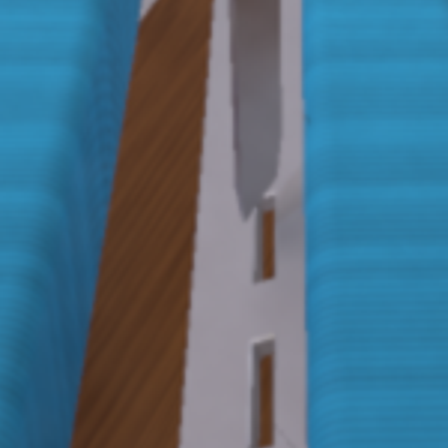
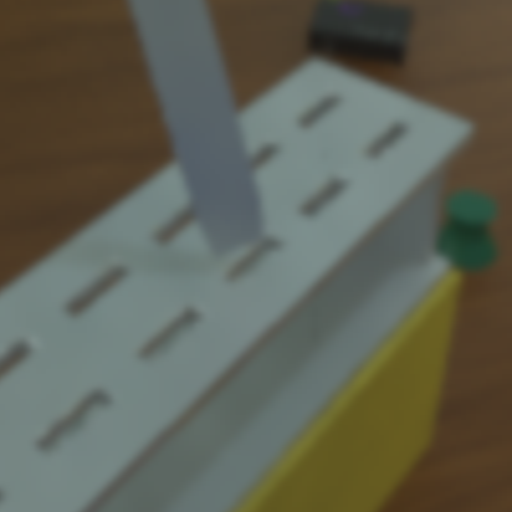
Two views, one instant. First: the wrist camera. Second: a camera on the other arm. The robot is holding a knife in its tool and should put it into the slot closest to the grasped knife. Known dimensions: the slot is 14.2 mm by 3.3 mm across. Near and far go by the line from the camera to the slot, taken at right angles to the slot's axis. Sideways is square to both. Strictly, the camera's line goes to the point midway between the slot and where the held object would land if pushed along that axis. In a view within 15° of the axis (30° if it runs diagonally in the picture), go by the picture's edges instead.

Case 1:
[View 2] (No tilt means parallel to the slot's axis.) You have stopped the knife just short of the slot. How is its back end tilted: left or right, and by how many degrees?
Left, 18°
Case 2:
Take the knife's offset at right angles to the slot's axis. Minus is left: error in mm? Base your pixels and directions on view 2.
-2.5 mm
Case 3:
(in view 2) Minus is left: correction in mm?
2.5 mm
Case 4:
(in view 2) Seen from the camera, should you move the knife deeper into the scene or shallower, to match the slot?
Deeper
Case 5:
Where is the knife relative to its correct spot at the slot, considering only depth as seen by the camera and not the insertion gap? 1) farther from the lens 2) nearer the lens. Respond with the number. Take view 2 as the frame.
2
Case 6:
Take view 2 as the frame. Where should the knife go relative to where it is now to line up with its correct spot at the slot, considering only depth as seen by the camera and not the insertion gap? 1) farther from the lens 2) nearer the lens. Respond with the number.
1
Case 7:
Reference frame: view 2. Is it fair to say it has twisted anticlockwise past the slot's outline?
No
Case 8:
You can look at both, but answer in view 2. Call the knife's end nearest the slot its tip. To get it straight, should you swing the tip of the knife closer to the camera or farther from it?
farther
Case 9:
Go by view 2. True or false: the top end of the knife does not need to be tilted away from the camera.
True
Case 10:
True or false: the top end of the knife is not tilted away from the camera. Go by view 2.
False
